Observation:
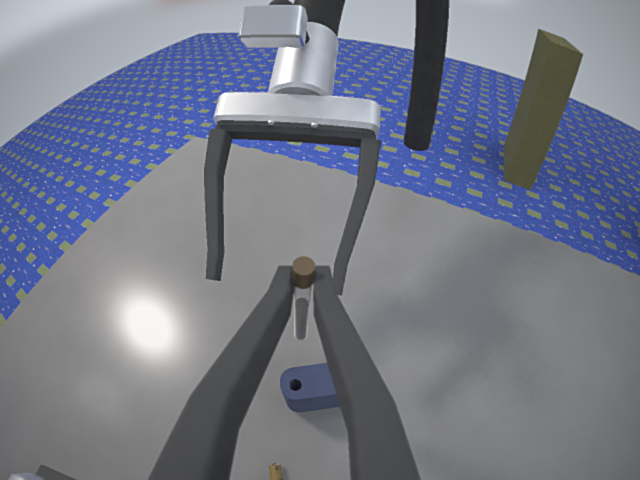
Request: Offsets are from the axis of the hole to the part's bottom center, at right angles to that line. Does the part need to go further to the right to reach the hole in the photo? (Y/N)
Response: N

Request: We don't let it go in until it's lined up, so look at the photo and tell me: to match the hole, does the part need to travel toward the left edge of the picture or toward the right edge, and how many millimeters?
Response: Toward the left edge, 10 mm

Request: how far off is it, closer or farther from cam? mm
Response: farther, 12 mm

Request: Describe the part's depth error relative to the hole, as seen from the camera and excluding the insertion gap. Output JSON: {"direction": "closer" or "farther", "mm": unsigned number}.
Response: {"direction": "farther", "mm": 12}

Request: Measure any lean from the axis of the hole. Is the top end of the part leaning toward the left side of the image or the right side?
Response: Right side

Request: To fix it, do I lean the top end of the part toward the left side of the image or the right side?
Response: Left side

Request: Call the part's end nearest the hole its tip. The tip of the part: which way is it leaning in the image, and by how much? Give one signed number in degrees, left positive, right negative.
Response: 3°

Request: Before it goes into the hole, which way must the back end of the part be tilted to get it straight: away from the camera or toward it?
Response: The back end must be tilted 4° away from the camera.
